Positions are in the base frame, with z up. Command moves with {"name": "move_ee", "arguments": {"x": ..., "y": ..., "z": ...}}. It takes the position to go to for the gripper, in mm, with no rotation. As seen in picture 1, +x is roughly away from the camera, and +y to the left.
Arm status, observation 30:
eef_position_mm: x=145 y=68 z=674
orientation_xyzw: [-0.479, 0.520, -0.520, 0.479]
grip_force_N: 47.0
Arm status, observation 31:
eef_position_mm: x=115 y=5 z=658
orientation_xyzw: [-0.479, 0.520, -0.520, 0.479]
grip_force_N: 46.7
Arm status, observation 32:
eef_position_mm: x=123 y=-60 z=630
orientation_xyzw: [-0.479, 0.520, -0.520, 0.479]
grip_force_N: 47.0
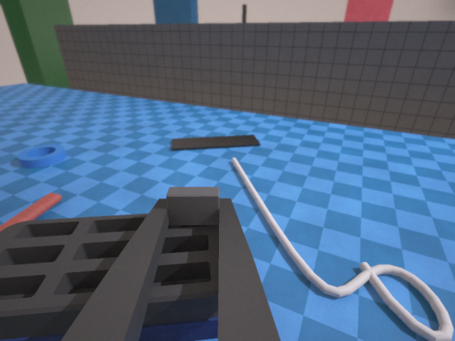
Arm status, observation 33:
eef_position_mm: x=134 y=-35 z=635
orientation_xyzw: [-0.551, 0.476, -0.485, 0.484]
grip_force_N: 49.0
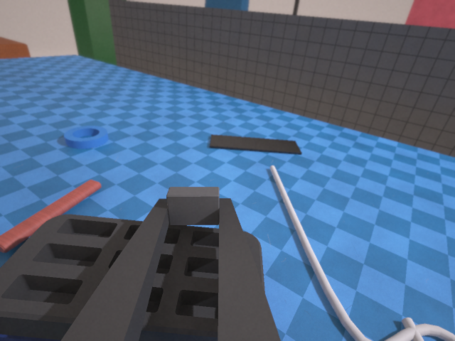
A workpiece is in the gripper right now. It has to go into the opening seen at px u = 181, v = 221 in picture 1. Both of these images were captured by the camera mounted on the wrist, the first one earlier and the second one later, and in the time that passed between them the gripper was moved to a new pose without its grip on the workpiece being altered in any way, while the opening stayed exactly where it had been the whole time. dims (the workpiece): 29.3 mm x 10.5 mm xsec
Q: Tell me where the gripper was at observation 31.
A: x=115 y=5 z=658
